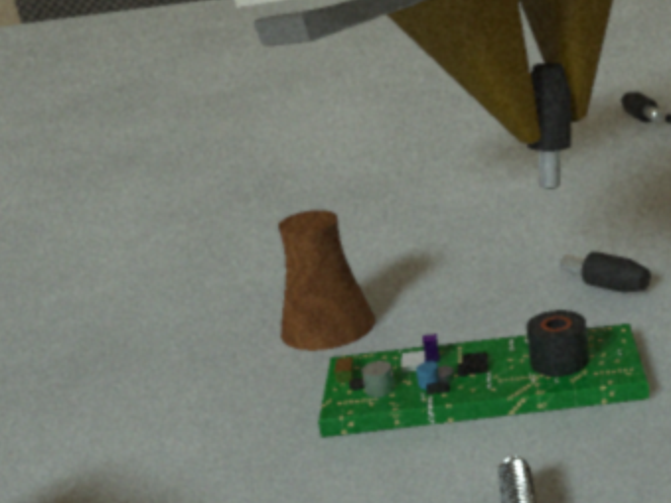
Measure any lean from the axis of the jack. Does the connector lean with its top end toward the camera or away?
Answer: away
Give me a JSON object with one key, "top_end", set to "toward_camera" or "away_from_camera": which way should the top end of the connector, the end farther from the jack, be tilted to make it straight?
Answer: {"top_end": "toward_camera"}
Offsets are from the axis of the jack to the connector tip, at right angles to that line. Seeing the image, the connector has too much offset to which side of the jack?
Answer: The right
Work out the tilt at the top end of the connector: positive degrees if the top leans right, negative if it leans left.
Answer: +4°
